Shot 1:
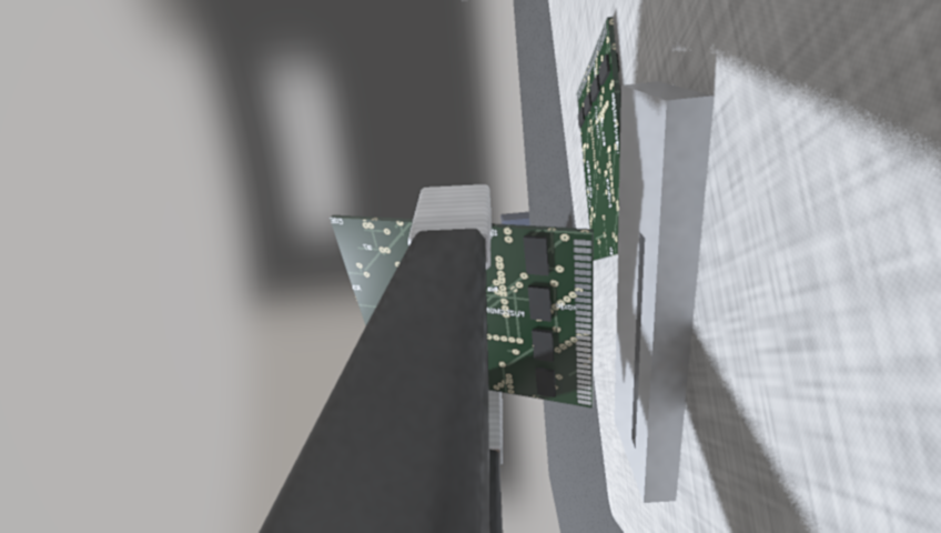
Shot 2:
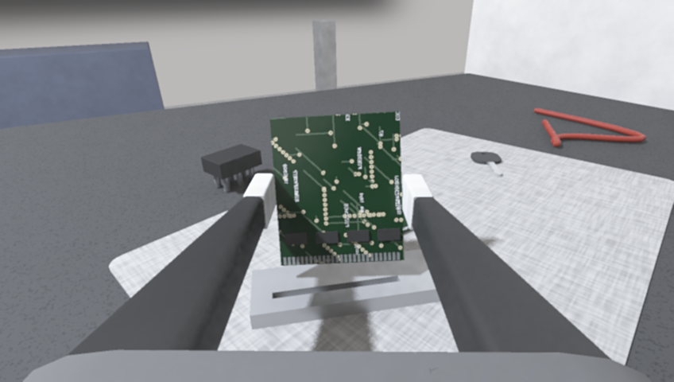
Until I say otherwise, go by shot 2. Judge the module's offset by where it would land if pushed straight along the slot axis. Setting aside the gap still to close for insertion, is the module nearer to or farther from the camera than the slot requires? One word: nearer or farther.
farther
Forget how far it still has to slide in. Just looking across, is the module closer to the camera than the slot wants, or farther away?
farther away
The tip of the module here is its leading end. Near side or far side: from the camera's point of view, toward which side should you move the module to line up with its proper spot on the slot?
Near side
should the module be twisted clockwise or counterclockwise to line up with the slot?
counterclockwise
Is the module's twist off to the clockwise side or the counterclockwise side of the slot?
clockwise
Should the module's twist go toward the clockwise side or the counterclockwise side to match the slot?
counterclockwise
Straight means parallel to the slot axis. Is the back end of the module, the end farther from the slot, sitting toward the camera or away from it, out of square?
Away from it
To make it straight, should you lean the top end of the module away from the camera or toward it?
toward
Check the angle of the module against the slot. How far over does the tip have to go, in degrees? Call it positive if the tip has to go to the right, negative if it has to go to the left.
-2°
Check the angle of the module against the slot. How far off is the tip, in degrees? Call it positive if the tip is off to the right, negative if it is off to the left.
+2°
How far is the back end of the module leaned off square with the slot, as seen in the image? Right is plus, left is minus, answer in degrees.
-2°
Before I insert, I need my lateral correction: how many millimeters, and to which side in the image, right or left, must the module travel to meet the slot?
2.7 mm, left
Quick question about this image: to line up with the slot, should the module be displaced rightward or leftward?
It should be displaced leftward.
